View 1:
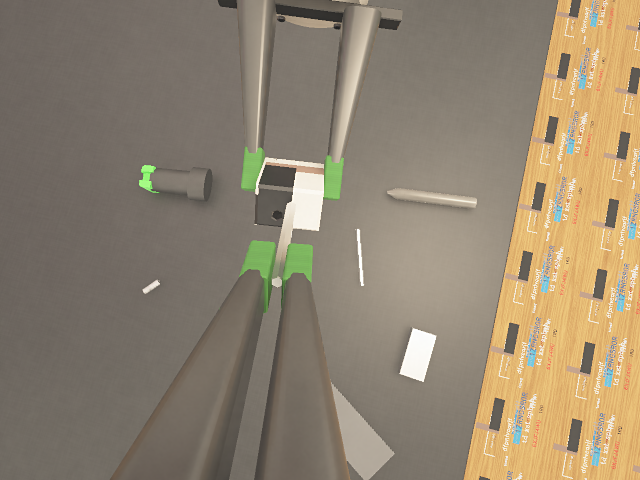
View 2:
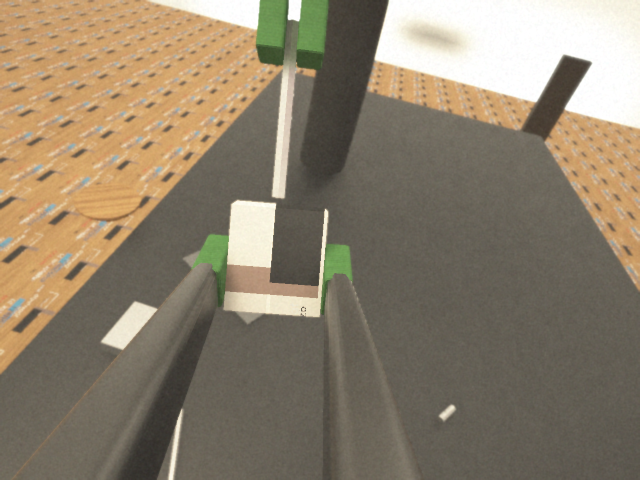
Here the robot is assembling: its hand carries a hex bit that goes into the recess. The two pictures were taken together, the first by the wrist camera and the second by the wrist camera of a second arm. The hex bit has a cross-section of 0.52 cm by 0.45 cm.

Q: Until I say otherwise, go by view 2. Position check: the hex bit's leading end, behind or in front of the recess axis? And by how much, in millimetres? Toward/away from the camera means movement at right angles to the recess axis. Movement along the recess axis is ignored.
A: 7 mm in front

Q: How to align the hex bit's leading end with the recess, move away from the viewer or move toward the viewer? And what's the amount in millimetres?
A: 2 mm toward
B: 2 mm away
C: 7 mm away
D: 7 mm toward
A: C

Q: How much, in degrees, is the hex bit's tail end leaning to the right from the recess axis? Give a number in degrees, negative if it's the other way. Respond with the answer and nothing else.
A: 0

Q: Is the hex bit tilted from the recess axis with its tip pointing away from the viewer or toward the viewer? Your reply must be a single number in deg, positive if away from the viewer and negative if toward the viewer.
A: +2

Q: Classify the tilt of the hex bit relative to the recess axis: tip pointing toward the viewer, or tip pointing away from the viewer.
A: Away

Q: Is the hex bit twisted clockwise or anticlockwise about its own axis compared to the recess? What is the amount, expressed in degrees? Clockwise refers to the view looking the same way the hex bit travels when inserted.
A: 2° anticlockwise

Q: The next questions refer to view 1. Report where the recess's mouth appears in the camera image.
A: (277, 215)

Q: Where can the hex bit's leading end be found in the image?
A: (291, 206)

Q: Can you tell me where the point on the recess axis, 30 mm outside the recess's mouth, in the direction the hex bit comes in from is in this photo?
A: (270, 247)

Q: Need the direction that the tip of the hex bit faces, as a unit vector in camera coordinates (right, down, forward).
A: [0.01, -0.50, 0.86]

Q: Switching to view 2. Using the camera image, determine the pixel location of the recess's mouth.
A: (297, 207)

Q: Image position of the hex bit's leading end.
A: (278, 197)

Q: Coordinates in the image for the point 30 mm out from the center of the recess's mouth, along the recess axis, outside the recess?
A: (303, 131)

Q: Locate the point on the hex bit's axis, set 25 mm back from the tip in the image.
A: (284, 130)

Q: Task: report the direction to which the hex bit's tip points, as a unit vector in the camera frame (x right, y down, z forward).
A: [-0.09, 0.99, 0.05]

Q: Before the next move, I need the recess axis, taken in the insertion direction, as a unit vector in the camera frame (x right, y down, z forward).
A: [-0.08, 1.00, 0.02]

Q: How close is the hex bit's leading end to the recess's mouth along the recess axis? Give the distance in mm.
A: 3 mm

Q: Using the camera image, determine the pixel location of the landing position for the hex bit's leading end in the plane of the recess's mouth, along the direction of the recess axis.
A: (277, 205)

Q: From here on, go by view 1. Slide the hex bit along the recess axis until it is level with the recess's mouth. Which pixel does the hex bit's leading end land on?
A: (291, 203)

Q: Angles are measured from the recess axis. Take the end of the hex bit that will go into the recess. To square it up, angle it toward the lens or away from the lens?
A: Toward the lens

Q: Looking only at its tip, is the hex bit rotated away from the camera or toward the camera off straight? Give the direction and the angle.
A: Away from the camera, 2°

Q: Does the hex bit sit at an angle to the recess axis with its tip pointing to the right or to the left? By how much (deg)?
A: 1° right

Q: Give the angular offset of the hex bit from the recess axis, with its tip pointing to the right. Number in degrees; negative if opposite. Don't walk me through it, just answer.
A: +1
